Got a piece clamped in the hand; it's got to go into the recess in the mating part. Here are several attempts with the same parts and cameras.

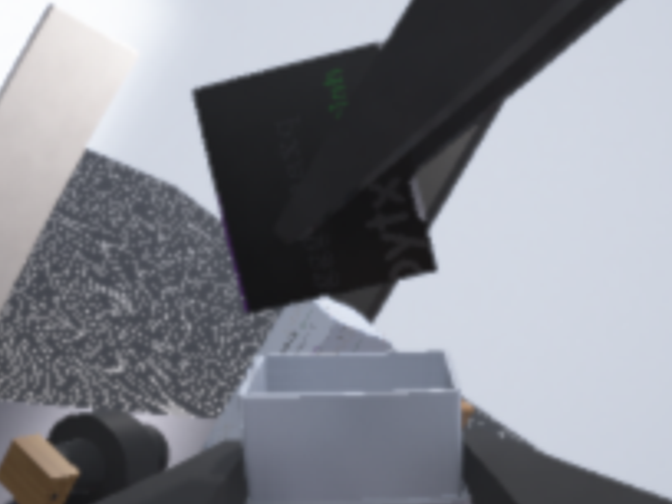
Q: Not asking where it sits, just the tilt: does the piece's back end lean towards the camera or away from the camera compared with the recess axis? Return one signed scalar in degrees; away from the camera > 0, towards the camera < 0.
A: 1.4
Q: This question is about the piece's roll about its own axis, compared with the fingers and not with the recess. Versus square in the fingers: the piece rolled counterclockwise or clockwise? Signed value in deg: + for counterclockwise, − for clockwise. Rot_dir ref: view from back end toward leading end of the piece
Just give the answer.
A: 12.9

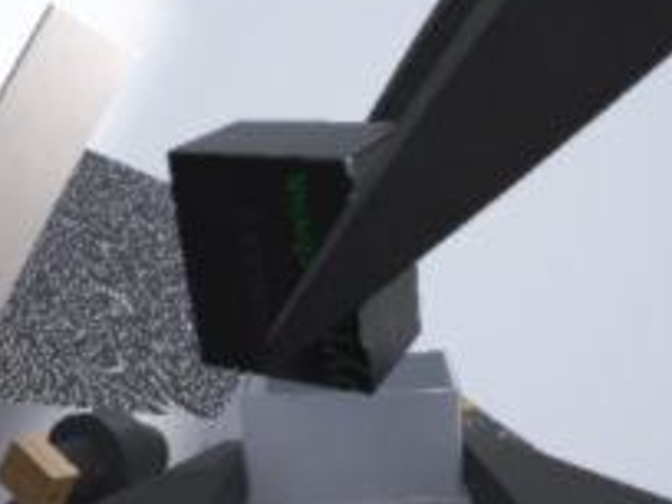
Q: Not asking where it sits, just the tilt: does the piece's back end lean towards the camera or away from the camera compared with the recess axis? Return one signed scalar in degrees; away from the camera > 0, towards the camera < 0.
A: -13.6
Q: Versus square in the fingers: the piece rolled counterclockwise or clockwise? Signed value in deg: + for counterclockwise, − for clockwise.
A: -23.7

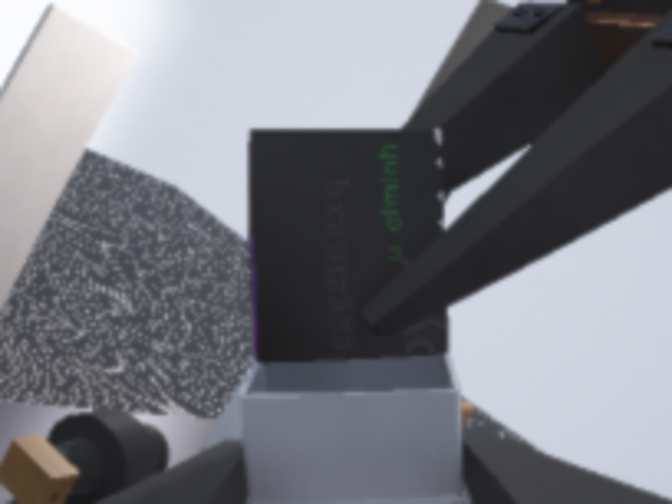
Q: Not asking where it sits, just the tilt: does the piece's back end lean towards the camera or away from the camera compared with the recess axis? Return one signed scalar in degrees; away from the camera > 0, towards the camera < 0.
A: 10.2
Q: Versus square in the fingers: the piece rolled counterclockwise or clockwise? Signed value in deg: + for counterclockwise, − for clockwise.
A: -20.5

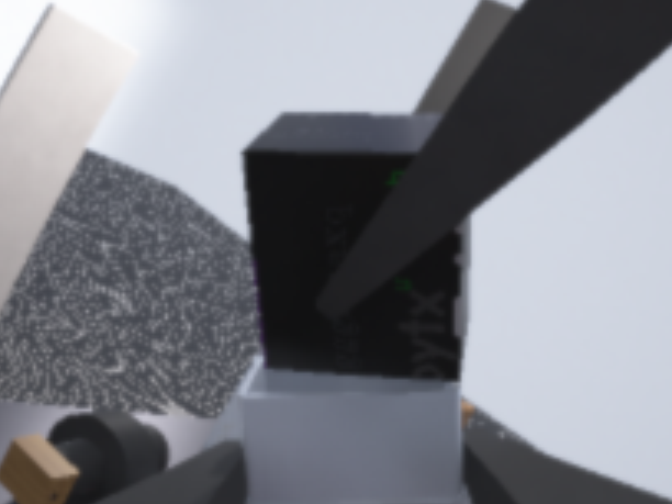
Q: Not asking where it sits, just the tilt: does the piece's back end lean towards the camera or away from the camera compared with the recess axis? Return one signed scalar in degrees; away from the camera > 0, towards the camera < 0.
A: -16.5
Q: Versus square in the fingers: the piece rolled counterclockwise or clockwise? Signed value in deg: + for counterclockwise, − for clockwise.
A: 0.1

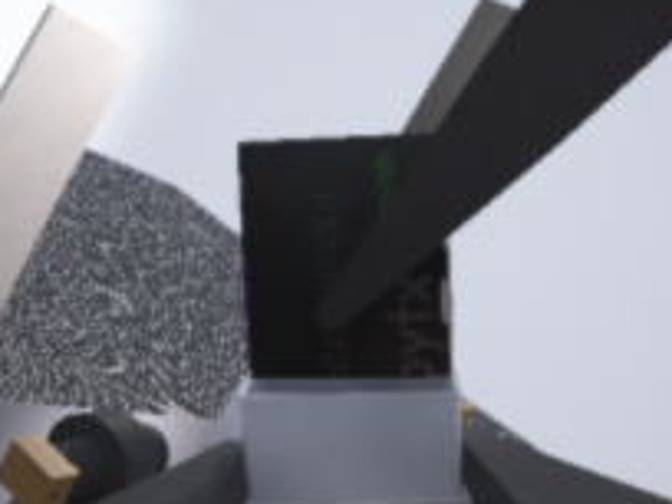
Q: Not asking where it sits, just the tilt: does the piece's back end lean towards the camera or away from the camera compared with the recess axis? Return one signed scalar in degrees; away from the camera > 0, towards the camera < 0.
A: 2.8
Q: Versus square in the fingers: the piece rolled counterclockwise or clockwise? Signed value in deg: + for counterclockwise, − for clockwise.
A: 0.0

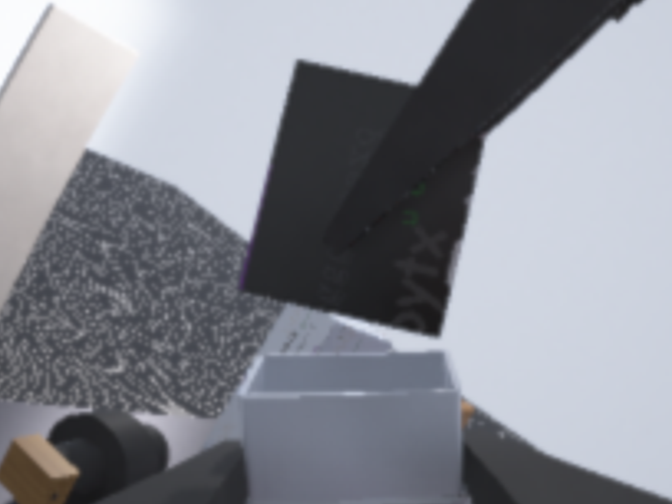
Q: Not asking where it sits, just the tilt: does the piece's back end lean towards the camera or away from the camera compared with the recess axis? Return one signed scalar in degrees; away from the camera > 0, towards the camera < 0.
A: 8.5
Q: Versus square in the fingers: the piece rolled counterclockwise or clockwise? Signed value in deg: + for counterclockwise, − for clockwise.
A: 0.8

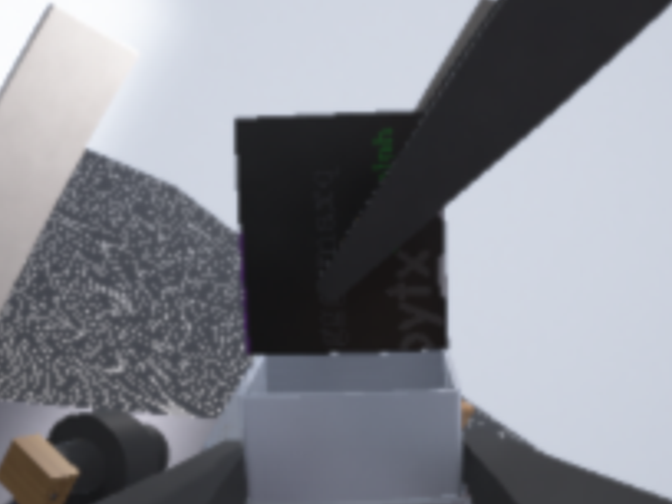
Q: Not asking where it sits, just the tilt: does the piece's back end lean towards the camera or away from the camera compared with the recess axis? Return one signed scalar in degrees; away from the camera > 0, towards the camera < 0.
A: 0.0
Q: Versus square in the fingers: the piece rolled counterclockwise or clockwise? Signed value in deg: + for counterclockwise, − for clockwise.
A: 0.0

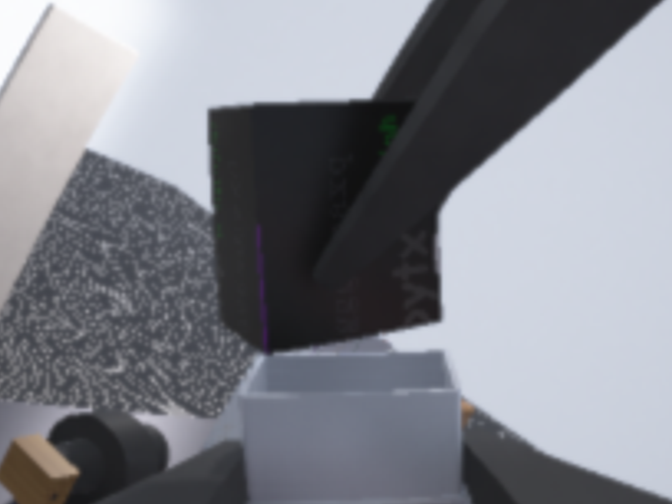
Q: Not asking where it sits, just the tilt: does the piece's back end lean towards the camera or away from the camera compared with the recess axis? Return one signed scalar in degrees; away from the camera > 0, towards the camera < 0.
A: -1.8
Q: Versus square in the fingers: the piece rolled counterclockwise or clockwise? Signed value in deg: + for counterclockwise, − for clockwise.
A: 16.1
